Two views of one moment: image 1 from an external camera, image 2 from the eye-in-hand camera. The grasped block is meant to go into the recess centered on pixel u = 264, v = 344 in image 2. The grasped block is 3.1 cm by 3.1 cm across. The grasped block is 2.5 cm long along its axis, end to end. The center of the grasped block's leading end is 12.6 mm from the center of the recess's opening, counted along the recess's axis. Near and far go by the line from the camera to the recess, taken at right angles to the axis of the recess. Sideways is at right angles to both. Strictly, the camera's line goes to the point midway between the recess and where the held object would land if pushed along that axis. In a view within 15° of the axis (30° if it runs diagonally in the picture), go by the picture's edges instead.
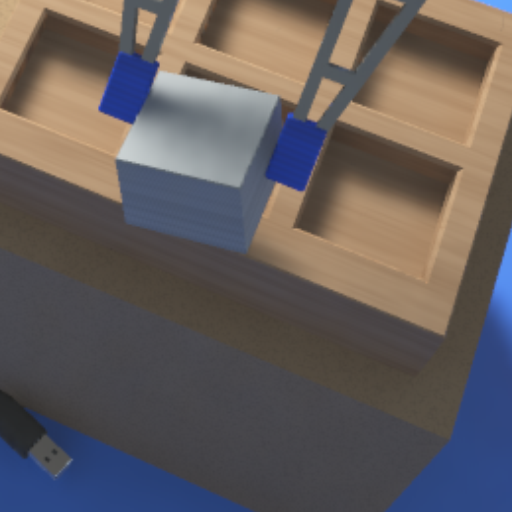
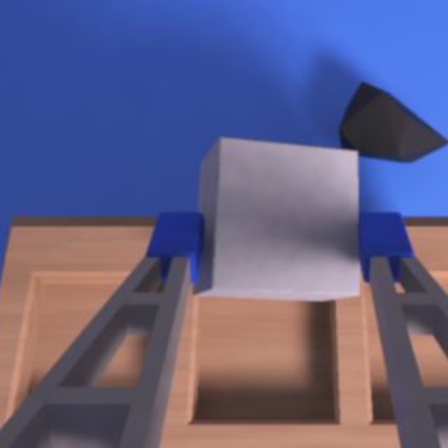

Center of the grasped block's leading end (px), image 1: (205, 192)
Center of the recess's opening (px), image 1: (225, 137)
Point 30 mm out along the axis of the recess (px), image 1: (243, 82)
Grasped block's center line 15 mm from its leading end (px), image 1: (201, 153)
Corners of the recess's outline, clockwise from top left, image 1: (187, 65), (304, 110), (265, 213), (144, 164)
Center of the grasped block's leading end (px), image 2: (260, 232)
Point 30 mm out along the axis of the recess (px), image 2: (261, 319)
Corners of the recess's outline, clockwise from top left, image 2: (199, 275), (330, 275), (335, 419), (191, 419)
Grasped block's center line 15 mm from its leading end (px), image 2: (276, 222)
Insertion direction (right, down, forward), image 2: [0.00, 0.47, 0.88]
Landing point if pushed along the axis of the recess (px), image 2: (261, 247)
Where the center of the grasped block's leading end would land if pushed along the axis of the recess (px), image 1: (198, 213)
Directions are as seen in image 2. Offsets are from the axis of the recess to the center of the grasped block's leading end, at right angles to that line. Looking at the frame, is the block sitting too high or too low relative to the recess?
Too high
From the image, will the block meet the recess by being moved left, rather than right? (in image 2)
No
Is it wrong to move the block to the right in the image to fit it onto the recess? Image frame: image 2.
No
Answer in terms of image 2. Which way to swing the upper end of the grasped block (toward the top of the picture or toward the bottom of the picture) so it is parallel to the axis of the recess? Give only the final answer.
Up
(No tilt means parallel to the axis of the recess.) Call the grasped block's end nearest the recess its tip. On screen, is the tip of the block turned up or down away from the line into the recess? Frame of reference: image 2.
up
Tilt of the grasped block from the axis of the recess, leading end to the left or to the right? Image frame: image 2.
Left
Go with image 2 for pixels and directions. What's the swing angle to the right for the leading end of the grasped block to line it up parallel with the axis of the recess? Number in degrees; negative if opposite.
16
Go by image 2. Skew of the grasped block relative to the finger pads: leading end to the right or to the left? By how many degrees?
16° left
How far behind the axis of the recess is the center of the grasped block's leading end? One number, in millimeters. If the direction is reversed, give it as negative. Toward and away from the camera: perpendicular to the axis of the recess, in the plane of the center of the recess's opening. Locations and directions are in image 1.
-24
